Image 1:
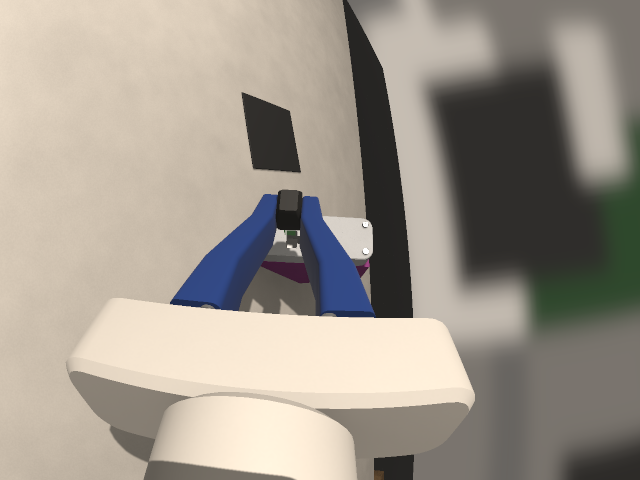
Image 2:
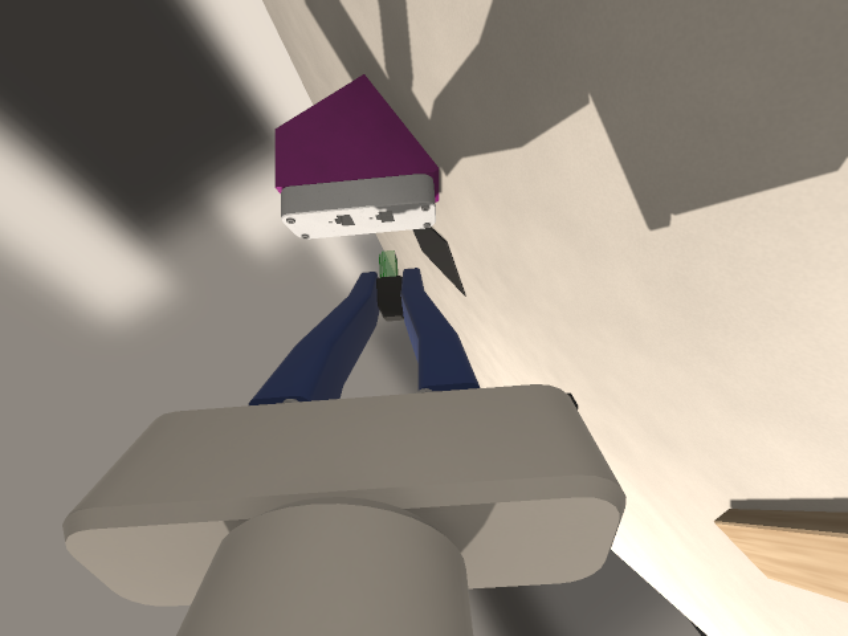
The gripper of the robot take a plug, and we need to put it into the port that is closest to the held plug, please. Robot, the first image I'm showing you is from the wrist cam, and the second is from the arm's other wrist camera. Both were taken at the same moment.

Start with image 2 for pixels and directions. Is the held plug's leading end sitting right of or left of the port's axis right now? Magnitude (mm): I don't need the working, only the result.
right, 0.4 mm
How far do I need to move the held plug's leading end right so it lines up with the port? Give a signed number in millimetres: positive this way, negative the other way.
-0.4
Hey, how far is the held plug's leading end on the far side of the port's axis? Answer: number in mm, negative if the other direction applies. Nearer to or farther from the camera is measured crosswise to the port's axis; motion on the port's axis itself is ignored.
+0.1
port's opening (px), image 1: (291, 239)
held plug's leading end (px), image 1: (290, 226)
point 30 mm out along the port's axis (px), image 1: (290, 221)
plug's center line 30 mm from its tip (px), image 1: (289, 204)
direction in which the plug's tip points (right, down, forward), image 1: [-0.06, 0.35, 0.93]
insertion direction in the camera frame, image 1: [-0.06, 0.35, 0.93]
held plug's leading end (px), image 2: (389, 254)
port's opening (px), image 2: (386, 216)
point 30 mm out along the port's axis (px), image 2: (389, 268)
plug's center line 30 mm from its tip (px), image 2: (392, 308)
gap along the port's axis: 21.9 mm
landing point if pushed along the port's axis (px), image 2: (387, 216)
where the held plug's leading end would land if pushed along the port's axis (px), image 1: (291, 239)
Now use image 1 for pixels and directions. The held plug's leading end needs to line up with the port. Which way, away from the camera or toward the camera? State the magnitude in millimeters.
toward, 0.2 mm
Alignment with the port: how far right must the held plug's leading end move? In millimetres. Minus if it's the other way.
+0.3
